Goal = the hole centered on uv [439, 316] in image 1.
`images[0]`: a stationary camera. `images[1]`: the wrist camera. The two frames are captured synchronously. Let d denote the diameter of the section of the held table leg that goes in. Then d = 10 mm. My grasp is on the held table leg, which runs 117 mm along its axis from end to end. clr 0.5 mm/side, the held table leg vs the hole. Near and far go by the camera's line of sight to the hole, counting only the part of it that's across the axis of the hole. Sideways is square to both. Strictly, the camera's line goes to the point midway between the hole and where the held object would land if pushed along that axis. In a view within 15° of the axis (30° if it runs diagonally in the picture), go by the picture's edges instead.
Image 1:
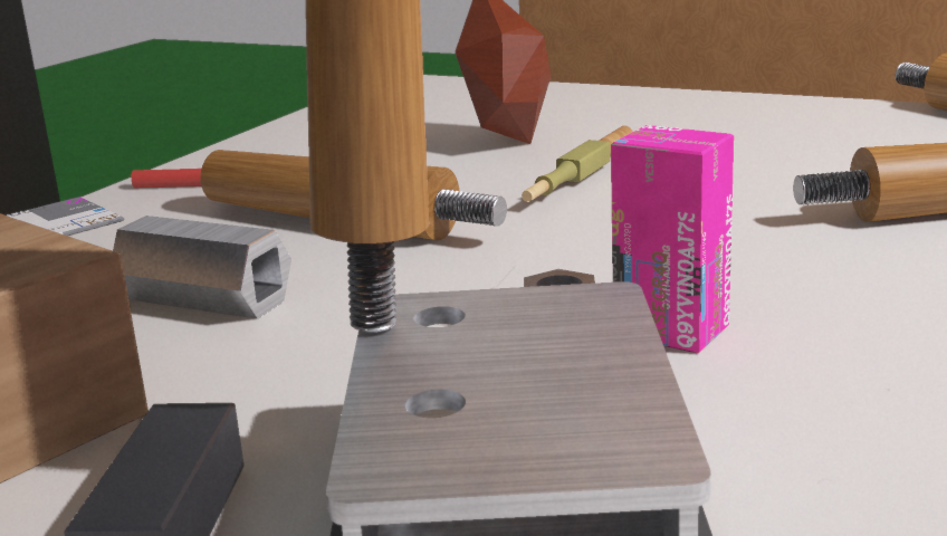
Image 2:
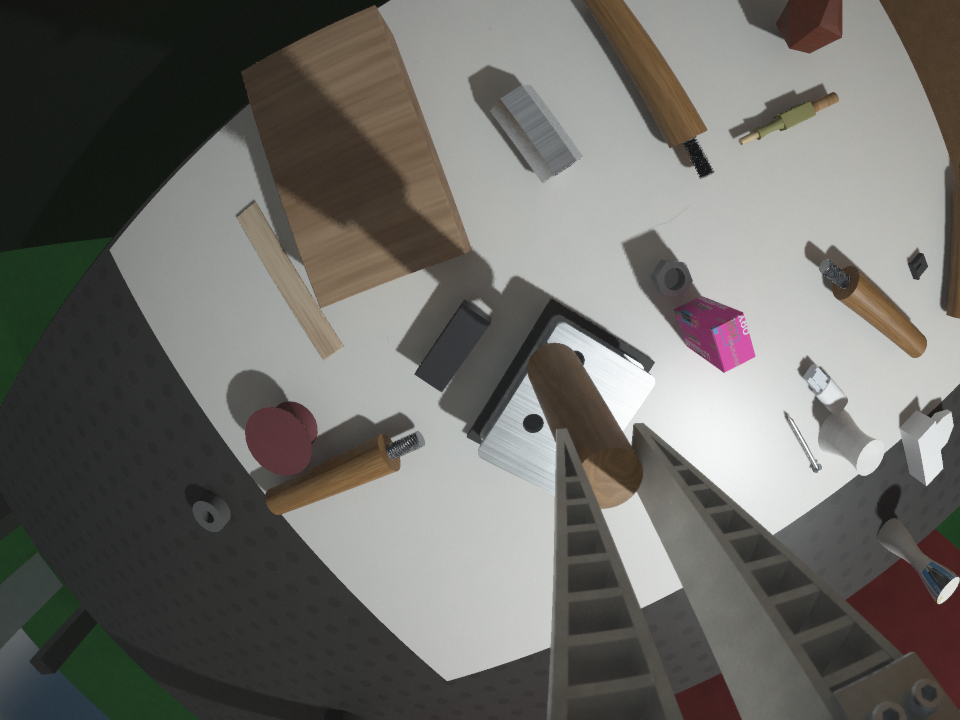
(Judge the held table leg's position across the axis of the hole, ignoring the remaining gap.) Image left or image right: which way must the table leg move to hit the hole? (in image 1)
Image right

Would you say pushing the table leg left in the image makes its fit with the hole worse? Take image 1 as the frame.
Yes

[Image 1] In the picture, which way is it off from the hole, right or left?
left

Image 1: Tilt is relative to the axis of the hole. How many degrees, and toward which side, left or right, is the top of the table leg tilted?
3 degrees, right

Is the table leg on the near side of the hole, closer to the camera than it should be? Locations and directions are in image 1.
Yes

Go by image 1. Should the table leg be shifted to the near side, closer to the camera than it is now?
No

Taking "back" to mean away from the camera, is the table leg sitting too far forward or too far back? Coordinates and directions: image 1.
too far forward
